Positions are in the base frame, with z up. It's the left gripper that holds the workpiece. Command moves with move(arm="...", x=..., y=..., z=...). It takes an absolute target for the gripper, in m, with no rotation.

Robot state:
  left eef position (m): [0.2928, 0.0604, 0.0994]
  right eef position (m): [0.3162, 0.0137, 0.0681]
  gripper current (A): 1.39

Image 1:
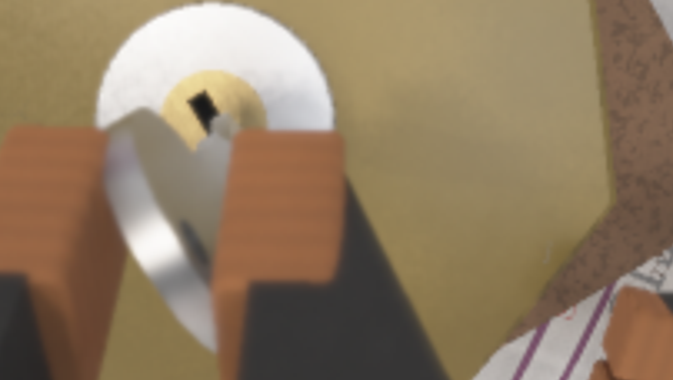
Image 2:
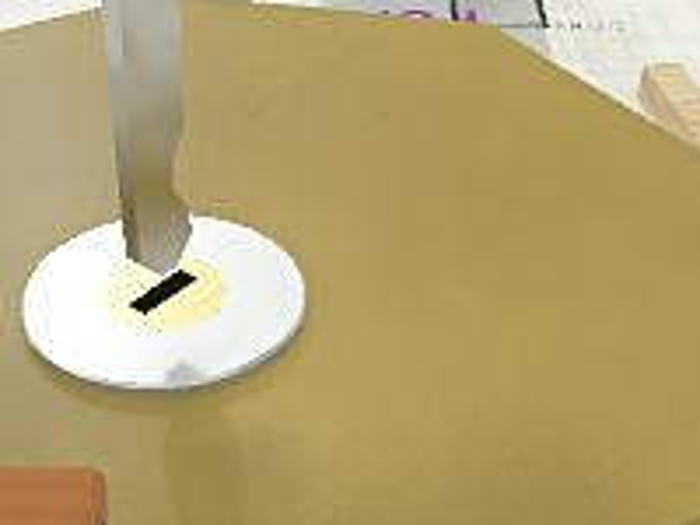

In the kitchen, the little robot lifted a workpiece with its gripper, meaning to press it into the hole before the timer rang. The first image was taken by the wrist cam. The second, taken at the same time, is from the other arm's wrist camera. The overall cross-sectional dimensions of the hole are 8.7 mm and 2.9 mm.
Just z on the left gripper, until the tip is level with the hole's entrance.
move(arm="left", x=0.2928, y=0.0604, z=0.0935)
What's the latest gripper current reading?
1.39 A
